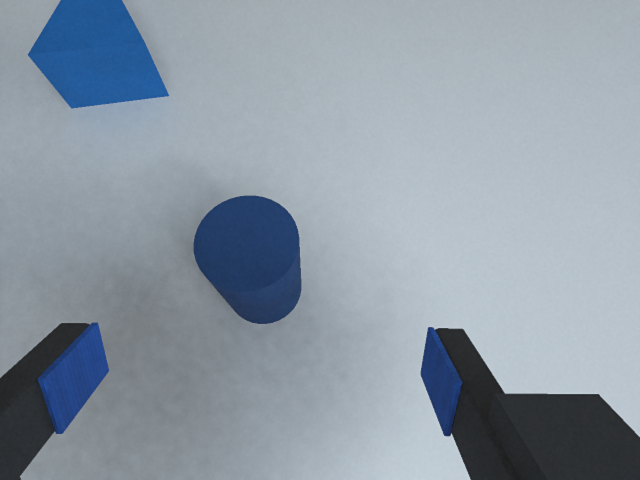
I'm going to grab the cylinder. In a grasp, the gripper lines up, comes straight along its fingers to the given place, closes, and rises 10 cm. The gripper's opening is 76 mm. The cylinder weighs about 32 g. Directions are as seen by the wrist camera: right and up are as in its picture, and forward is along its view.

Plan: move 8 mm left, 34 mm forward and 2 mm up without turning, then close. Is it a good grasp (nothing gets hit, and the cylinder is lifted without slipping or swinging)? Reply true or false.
false

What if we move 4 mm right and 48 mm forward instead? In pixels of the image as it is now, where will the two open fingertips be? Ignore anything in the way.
[193, 308] and [397, 311]

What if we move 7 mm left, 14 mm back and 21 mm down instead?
[30, 472] and [410, 473]
